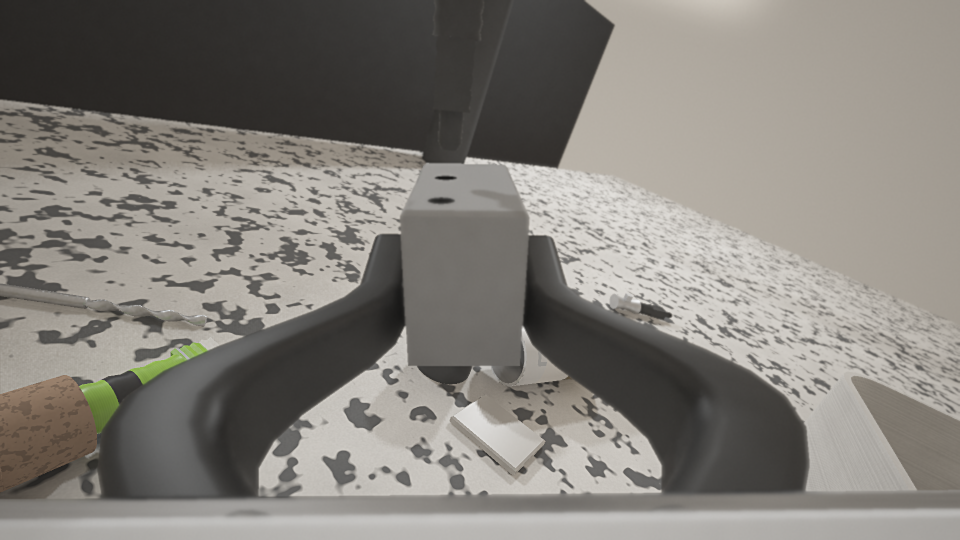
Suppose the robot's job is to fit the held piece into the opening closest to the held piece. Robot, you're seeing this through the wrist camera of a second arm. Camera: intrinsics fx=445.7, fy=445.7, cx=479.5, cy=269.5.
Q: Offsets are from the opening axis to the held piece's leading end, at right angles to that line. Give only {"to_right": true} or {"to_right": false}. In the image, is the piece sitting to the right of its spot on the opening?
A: {"to_right": true}

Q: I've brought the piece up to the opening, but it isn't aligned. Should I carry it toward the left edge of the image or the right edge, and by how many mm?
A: The left edge, 0.7 mm

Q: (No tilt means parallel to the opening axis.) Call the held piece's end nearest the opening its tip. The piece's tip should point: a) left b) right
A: b

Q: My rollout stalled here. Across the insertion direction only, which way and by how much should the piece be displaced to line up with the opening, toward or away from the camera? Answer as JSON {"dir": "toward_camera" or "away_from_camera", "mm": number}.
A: {"dir": "away_from_camera", "mm": 5.8}

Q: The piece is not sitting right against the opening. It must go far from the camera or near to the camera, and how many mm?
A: Far from the camera, by 5.8 mm.

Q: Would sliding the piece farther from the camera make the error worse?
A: No
